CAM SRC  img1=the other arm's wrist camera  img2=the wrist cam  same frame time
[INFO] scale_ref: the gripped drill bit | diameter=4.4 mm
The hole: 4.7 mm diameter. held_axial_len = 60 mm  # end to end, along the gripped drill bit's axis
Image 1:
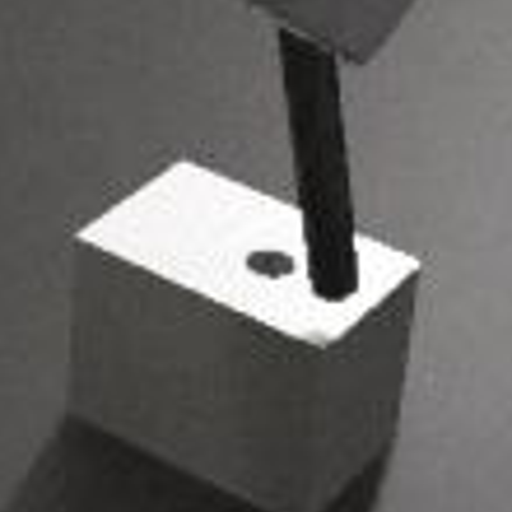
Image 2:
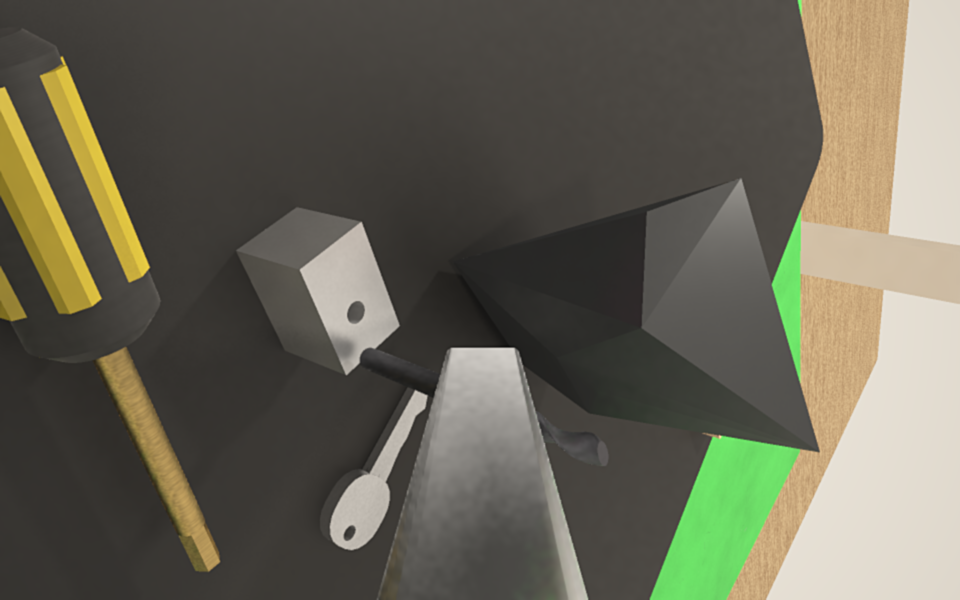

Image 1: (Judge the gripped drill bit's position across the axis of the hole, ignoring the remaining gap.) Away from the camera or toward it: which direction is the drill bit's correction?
Away from the camera.

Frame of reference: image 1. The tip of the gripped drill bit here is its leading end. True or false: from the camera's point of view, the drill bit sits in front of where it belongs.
True

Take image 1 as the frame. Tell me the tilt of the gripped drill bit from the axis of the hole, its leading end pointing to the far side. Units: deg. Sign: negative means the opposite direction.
2.3

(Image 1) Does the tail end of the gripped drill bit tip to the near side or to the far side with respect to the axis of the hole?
Near side

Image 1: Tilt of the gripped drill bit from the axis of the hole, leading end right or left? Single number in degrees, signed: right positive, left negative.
10.9

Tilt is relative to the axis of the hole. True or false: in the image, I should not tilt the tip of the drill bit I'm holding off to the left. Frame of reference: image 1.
False

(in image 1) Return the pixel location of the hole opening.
(270, 263)

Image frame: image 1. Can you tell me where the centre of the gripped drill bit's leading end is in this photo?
(335, 290)

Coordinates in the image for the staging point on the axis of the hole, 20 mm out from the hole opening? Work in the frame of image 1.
(290, 64)

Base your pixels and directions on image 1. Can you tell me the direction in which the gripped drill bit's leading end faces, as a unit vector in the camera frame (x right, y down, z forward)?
[0.10, 0.88, 0.46]

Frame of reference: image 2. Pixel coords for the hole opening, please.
(356, 312)

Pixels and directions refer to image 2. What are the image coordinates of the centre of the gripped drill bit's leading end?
(367, 357)

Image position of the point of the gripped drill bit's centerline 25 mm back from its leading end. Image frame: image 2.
(446, 389)

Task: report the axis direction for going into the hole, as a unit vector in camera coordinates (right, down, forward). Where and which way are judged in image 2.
[-0.78, -0.22, 0.59]

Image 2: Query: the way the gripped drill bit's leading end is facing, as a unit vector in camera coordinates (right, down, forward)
[-0.66, -0.17, 0.73]

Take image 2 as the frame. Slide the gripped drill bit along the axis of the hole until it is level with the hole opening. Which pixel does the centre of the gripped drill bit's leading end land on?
(358, 354)

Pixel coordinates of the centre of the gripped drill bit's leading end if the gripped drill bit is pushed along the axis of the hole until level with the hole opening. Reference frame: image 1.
(332, 315)

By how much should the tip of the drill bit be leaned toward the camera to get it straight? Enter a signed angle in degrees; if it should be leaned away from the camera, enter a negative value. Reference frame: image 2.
11.1°

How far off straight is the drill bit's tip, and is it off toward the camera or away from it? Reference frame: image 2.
11.1°, away from the camera
